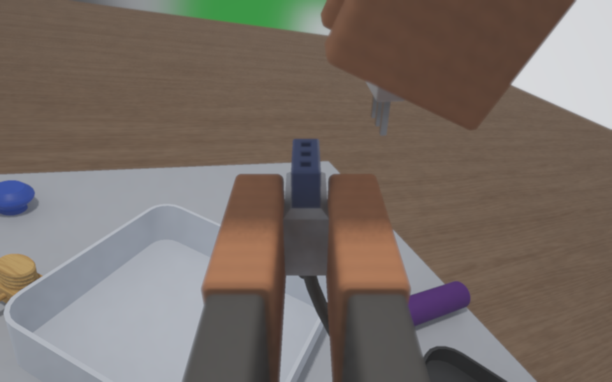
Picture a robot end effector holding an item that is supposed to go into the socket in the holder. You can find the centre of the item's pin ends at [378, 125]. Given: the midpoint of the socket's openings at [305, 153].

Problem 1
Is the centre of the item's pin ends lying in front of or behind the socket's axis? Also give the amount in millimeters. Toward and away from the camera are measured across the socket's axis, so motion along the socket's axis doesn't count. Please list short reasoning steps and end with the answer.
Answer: Tip at [378, 125], socket at [305, 153]
Gap along the axis ≈ 4.0 mm
Pushed straight in, it lands at [375, 145]
Its miss has a component of 11.2 px away from the viewer
Scale that way ≈ 2.69 px/mm
Offset = 11.2 / 2.69 = 4.2 mm
Answer: 4.2 mm behind
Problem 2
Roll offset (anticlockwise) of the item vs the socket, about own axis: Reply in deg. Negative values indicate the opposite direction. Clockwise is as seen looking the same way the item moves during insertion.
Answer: 4
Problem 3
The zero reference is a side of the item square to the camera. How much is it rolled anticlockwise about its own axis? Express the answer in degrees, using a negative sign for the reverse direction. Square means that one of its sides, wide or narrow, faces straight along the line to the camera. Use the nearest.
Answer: 15
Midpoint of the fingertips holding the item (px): [386, 66]
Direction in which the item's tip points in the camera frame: [0.00, 0.82, 0.57]
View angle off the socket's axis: 61°
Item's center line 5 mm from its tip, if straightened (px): [381, 98]
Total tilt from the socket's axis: 0°
